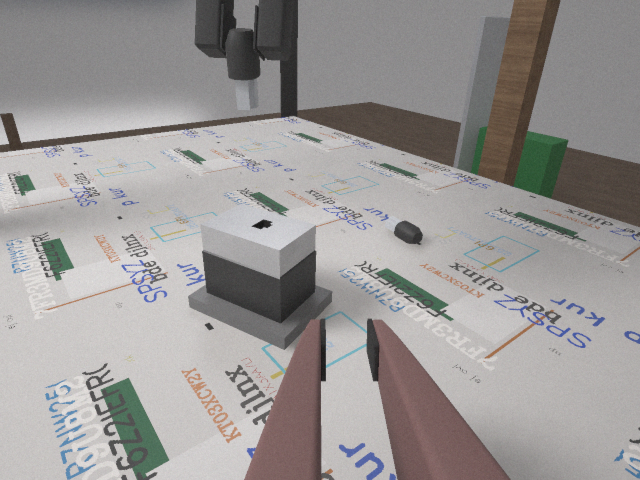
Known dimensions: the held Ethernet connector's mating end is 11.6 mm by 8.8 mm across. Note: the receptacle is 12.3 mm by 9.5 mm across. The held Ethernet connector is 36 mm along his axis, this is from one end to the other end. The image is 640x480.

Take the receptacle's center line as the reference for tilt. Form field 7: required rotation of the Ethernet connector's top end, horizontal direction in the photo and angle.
Right, 2°
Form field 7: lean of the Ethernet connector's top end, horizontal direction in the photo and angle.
Left, 2°
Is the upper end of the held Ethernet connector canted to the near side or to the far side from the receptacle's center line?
near side
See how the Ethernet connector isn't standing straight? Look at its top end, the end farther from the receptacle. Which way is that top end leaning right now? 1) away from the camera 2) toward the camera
2
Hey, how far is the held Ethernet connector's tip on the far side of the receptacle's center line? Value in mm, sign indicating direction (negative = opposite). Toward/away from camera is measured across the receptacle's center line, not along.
-3.6
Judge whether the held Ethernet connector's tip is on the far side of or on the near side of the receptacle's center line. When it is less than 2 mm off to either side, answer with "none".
near side
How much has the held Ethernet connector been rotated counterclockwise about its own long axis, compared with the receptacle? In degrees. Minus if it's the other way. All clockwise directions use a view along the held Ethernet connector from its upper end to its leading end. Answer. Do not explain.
22
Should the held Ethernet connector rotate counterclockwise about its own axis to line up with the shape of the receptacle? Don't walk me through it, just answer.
no
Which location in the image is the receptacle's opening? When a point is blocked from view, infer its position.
(262, 224)
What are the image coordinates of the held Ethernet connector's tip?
(247, 107)
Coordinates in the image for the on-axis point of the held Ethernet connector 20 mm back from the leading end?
(243, 66)
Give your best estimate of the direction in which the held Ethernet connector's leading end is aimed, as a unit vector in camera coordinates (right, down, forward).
[-0.01, 0.84, 0.54]
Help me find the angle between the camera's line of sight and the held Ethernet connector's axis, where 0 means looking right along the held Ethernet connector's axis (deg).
74°
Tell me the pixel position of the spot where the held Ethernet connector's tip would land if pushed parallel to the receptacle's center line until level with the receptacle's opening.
(252, 227)
